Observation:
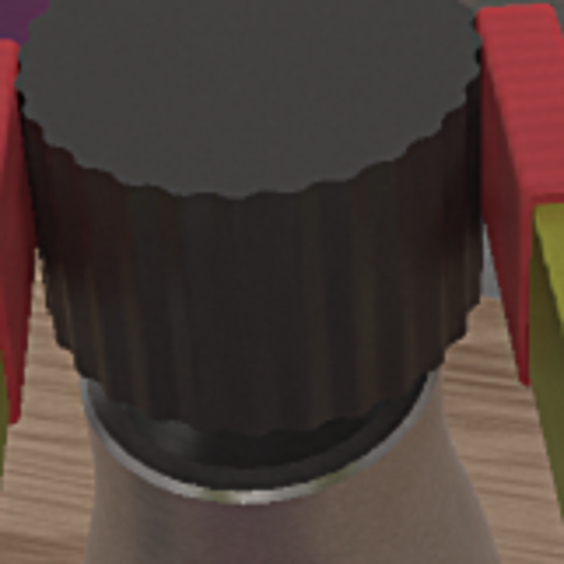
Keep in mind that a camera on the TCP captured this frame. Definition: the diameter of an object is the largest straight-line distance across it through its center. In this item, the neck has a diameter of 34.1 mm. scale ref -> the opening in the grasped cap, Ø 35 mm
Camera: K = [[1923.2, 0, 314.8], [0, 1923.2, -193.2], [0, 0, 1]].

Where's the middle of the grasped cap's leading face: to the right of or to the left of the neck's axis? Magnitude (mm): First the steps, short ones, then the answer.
Bottom at (264, 271), neck at (258, 346)
Gap along the axis ≈ 9.0 mm
Pushed straight on, it lands at (272, 340)
Its miss has a component of 14.8 px right
Scale that way ≈ 10.67 px/mm
Offset = 14.8 / 10.67 = 1.4 mm
So: 1.4 mm right
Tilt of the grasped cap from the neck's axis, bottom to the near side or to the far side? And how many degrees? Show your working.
If it were straight, the grasped cap would be seen about 45° from end-on
It's seen about 49° from end-on
Its top leans 49 - 45 = 4° to the far side, so its bottom points to the near side
So: 4° to the near side
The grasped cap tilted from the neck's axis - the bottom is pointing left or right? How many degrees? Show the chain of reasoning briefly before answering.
Bottom at (264, 271)
20 mm back along its center line: (251, 93)
If it were straight, that would be at (243, 104)
The difference has a component of 9.0 px right
At about 11.59 px/mm, that's 9.0 / 11.59 = 0.8 mm
Its top leans asin(0.8 / 20) = 2° that way, so its bottom points left
So: 2° left
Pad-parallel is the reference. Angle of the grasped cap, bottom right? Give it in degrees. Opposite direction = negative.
0
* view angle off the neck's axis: 43°
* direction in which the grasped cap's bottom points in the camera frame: [0.04, 0.88, 0.47]
